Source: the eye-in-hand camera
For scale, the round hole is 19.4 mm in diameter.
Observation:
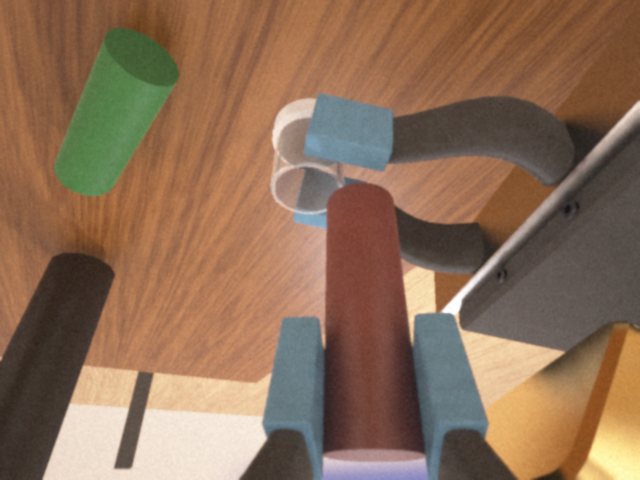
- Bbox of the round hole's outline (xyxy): [274, 166, 339, 212]
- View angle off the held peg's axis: 49°
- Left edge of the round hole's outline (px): [274, 191]
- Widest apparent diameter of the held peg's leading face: 67 px
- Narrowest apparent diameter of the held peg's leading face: 44 px
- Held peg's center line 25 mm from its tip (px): [364, 283]
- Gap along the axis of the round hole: 6 mm
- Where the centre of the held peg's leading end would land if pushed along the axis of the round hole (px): [359, 190]
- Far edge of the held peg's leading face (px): [358, 226]
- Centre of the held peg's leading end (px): [360, 206]
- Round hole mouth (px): [307, 191]
